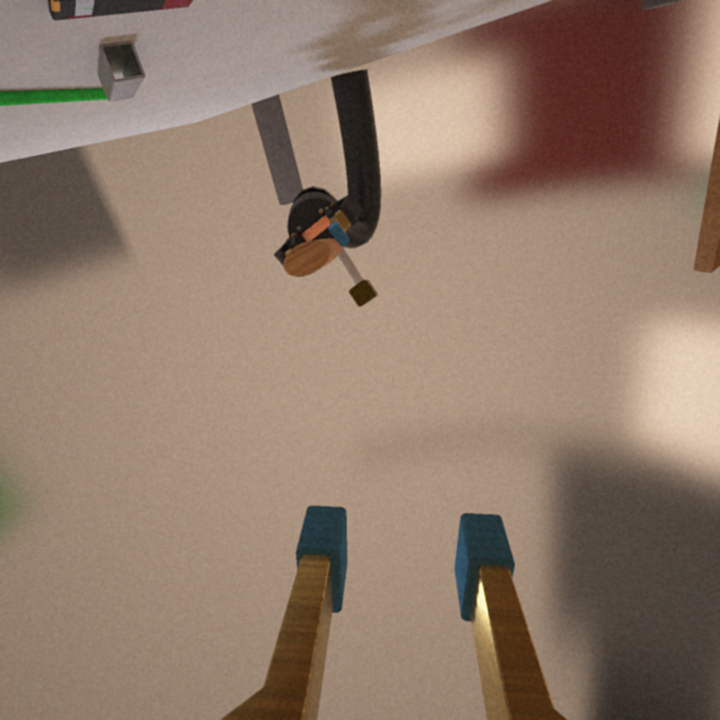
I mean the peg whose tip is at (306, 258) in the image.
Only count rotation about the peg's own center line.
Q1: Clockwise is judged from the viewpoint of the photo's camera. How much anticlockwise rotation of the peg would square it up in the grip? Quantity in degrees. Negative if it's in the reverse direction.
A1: 9
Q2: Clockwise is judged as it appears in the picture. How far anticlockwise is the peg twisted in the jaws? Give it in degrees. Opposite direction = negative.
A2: -9
